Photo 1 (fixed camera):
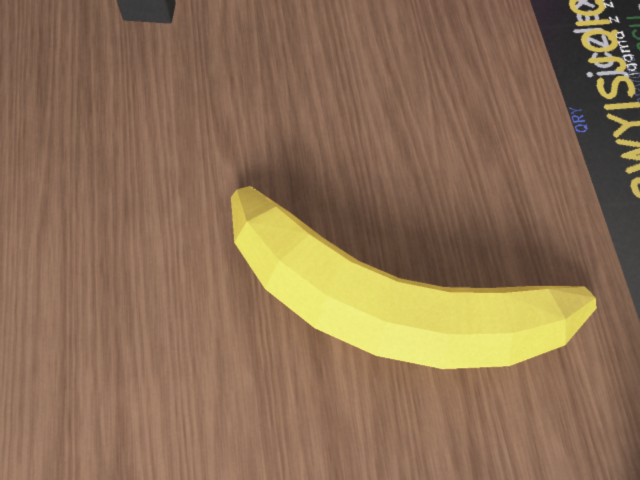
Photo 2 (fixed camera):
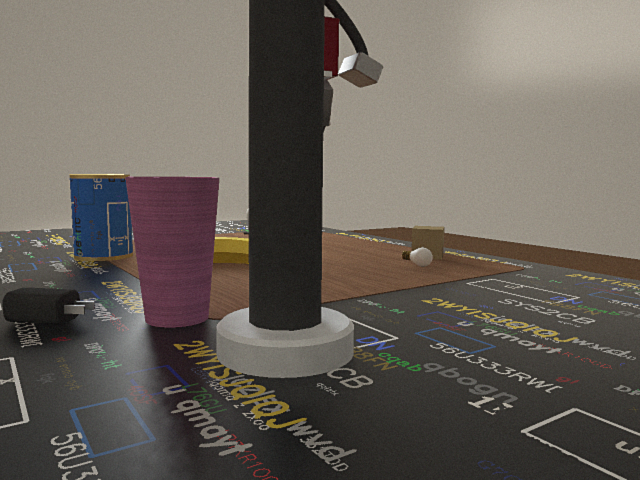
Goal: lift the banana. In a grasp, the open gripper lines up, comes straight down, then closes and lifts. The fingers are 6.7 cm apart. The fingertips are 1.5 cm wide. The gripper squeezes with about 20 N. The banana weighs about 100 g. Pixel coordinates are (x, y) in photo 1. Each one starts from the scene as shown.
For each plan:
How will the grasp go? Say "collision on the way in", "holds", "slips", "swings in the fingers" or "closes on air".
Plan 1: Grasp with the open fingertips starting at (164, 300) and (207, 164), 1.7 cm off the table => closes on air
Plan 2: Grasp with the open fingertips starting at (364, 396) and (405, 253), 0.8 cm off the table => holds
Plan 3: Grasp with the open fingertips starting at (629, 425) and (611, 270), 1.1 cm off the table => collision on the way in
